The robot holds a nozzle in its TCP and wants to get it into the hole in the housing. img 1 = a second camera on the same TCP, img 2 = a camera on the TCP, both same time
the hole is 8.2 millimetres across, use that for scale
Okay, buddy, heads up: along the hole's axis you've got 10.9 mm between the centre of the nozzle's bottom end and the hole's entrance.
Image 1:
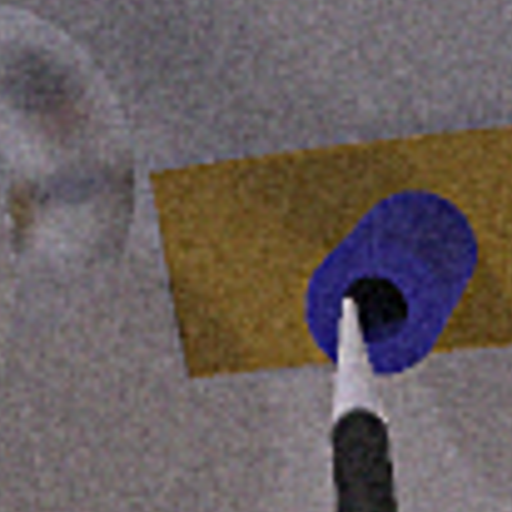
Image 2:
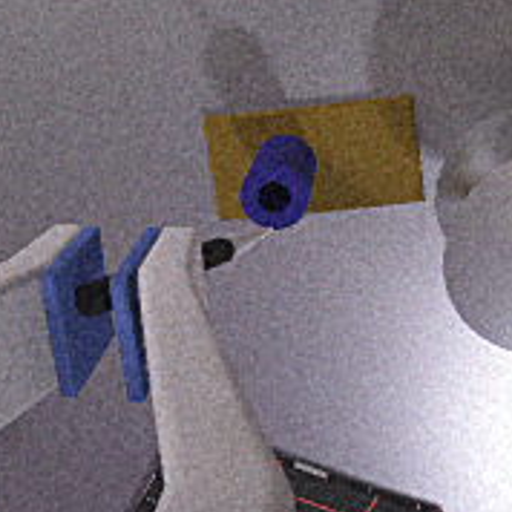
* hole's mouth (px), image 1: (373, 309)
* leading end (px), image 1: (348, 302)
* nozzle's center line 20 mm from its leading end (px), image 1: (355, 394)
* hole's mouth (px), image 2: (273, 197)
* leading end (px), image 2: (271, 229)
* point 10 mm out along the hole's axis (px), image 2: (269, 211)
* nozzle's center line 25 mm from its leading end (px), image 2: (227, 247)
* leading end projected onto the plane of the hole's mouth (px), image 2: (276, 213)
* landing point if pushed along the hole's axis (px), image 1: (368, 276)

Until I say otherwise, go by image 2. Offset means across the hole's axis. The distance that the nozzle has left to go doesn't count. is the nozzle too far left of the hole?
no

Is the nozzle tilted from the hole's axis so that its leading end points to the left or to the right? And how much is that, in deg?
17° right

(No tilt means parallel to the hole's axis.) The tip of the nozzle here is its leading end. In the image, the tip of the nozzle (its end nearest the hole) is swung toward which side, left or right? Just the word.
right

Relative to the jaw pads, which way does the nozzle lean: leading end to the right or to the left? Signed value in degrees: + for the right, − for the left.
13

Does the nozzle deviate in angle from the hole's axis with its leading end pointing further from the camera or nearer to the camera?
further

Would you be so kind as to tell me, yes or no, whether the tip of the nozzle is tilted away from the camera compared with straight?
Yes

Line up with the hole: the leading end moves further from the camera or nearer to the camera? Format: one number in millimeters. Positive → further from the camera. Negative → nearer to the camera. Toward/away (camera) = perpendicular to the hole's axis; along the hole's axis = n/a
-3.7

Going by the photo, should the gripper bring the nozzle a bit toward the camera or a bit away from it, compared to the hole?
A bit toward the camera, 3.7 mm.

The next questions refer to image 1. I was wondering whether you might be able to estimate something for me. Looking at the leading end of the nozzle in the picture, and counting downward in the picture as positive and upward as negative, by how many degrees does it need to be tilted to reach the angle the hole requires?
+12°

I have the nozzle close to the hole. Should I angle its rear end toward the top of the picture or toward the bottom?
Top
